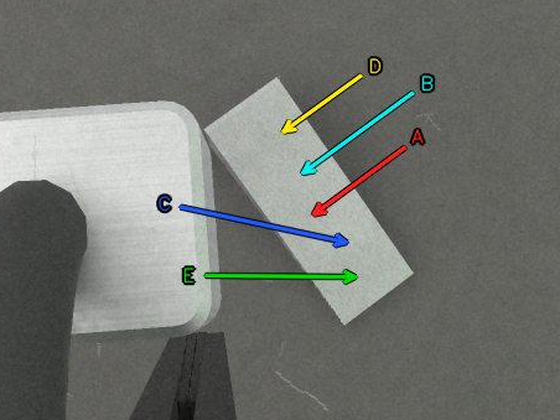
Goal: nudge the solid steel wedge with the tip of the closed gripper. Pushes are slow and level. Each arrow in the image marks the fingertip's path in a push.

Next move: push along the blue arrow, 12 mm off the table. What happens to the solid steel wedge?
It slides, and turns counterclockwise by about 20° (seen from above).
